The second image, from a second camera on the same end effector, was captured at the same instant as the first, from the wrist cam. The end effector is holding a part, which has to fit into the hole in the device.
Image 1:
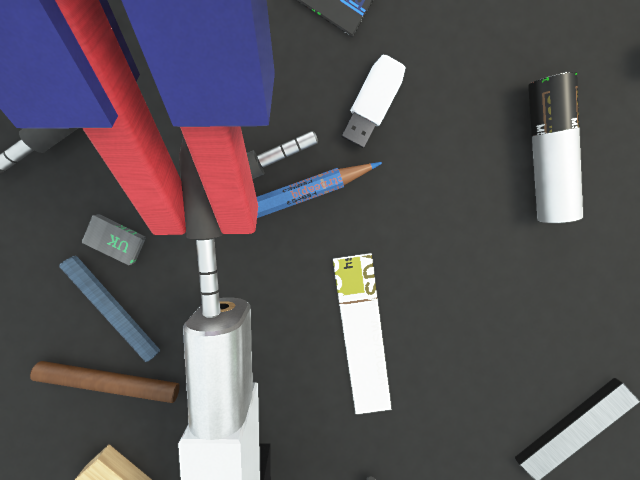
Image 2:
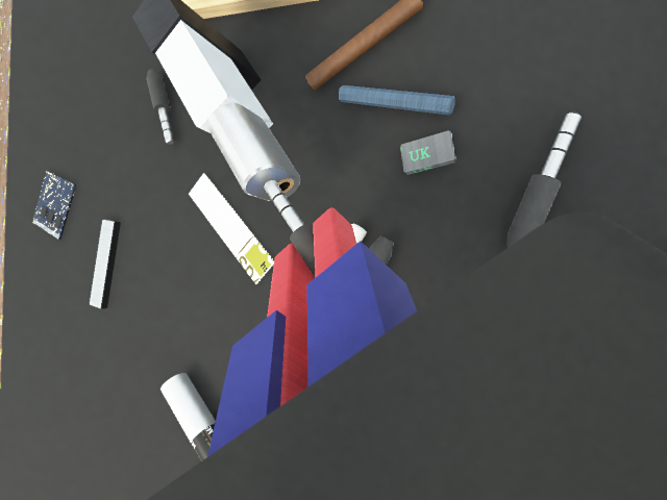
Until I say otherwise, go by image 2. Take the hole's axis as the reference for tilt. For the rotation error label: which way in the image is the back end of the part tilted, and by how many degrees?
Right, 2°

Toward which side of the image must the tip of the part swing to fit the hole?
Right

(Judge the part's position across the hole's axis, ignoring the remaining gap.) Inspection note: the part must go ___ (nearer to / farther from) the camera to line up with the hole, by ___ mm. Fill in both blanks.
Farther from, 11 mm

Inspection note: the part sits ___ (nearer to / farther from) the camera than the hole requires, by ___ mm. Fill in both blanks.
Nearer to, 11 mm

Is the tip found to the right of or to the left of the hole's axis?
left
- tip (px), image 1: (211, 315)
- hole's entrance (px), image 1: (220, 306)
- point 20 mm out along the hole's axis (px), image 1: (218, 258)
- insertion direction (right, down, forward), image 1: [-0.01, 0.98, 0.18]
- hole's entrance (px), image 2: (283, 186)
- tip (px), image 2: (269, 183)
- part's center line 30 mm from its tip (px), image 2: (301, 232)
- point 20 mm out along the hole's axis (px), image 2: (302, 217)
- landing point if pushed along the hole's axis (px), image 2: (267, 181)
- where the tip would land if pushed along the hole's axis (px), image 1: (212, 319)
